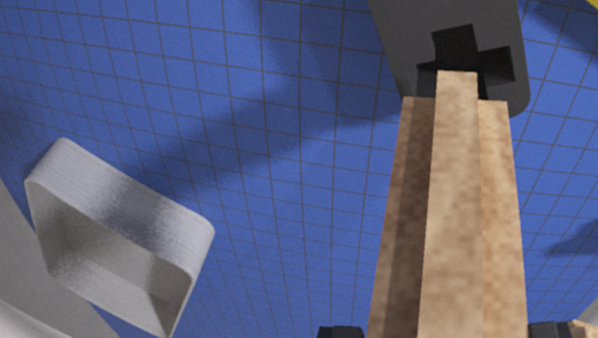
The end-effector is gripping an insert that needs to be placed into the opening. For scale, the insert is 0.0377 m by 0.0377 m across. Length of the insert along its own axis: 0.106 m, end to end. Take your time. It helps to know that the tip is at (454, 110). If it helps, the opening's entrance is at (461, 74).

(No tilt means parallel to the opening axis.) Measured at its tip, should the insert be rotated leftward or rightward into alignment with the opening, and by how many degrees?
Leftward, 3°
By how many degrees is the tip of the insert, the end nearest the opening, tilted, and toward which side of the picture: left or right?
3° to the right
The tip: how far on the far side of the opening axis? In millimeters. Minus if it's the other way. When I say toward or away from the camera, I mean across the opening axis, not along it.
+7.3
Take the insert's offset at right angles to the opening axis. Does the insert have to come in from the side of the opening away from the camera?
Yes
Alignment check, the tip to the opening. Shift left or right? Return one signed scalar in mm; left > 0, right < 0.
-3.7
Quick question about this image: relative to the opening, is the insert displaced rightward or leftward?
It's displaced leftward.
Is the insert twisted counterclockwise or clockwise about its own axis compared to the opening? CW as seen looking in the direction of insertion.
clockwise
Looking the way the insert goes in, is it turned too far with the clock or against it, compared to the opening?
With it
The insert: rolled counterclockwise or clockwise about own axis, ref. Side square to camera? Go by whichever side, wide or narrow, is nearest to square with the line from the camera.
clockwise
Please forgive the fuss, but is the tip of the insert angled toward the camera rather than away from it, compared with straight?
Yes
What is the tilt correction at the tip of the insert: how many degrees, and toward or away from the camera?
3° away from the camera
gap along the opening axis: 13.7 mm
